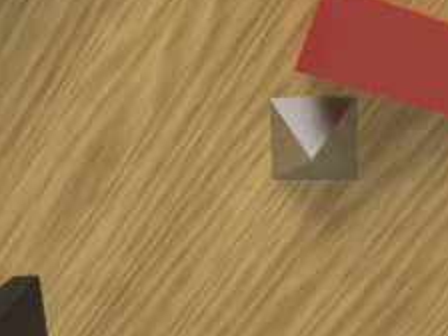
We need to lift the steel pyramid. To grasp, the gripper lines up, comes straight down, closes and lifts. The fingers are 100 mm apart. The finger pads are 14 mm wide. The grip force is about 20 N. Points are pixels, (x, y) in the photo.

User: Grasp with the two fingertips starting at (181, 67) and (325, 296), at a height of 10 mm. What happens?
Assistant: The fingers miss it, and close on air.
